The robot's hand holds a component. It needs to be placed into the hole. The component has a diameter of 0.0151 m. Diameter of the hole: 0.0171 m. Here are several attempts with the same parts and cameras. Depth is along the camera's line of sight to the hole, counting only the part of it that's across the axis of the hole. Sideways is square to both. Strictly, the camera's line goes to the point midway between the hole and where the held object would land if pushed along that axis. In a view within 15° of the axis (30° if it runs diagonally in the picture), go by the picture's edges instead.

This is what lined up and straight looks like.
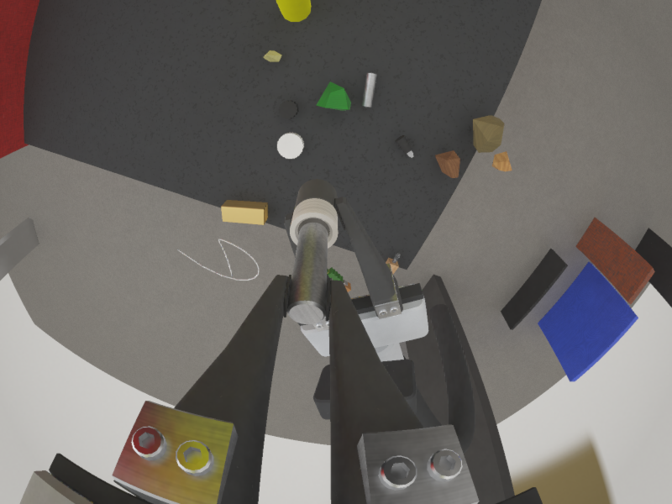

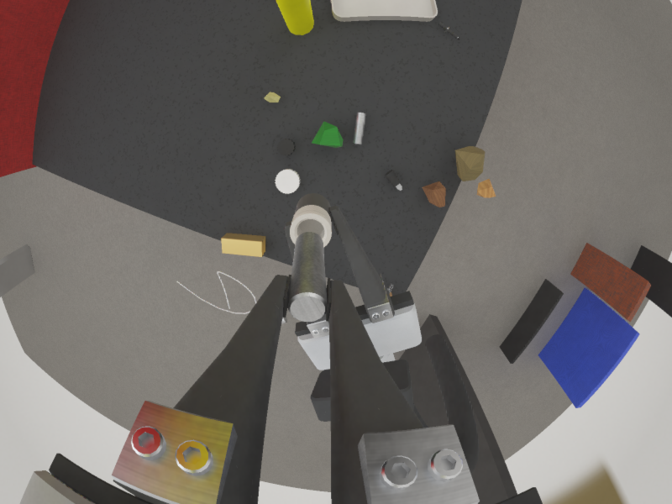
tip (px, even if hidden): [309, 243]
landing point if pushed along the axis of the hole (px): [311, 229]
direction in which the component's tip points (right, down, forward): [-0.06, -0.48, 0.87]

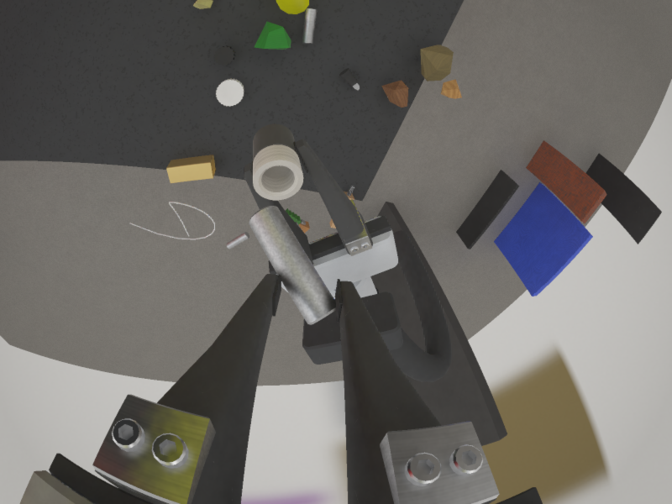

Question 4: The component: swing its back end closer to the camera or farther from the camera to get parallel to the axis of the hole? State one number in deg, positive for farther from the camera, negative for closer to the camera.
-22
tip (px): [262, 214]
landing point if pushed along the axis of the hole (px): [260, 186]
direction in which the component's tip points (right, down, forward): [-0.53, -0.83, 0.15]

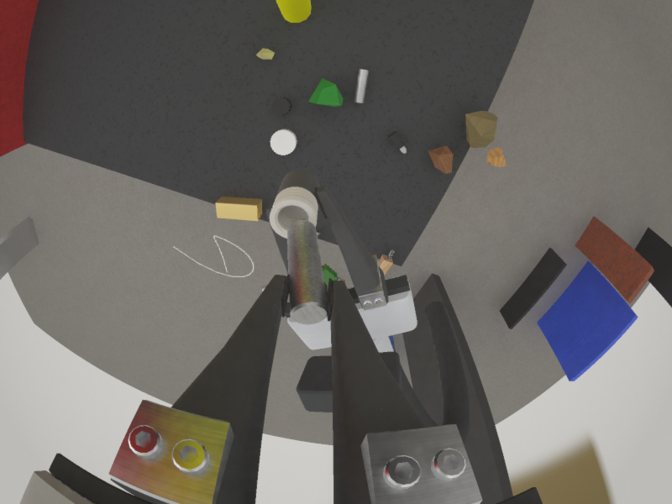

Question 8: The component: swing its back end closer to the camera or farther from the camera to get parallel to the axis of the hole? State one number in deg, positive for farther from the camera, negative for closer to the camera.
-1
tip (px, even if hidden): [301, 230]
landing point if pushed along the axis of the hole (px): [302, 224]
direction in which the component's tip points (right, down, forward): [-0.14, -0.67, 0.73]

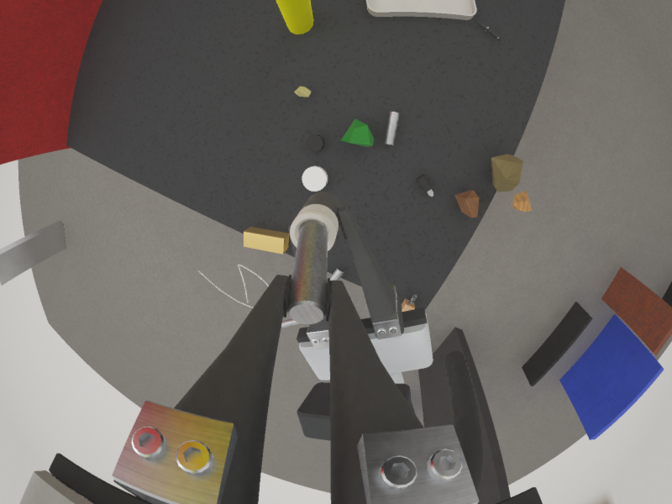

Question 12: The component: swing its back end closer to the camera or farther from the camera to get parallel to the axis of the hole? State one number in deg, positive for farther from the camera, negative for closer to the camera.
-7
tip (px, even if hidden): [313, 233]
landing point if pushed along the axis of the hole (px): [315, 229]
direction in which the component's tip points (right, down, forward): [0.00, -0.63, 0.78]

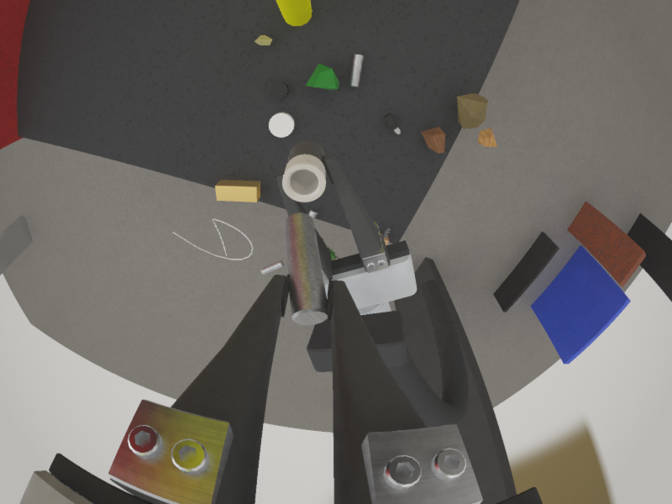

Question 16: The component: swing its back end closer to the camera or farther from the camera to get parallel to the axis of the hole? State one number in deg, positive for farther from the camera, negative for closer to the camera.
-8
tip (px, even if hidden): [299, 222]
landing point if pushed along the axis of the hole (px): [302, 192]
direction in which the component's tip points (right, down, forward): [-0.17, -0.77, 0.61]

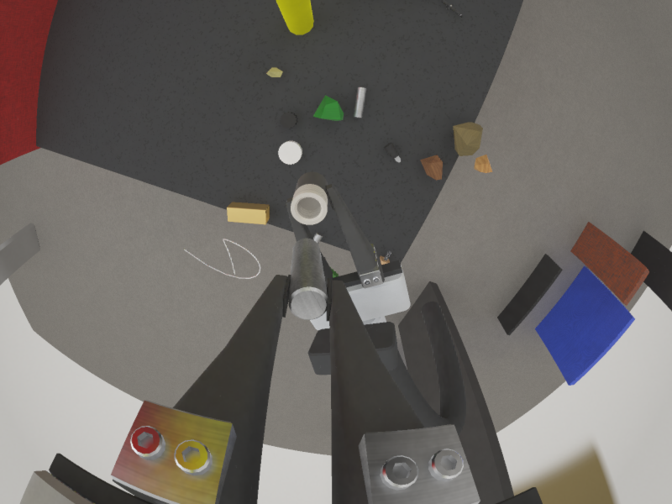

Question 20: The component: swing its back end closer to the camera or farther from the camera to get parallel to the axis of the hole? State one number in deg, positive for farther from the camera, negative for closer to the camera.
15
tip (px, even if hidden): [306, 250]
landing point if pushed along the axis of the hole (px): [311, 209]
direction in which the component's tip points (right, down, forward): [-0.11, -0.38, 0.92]
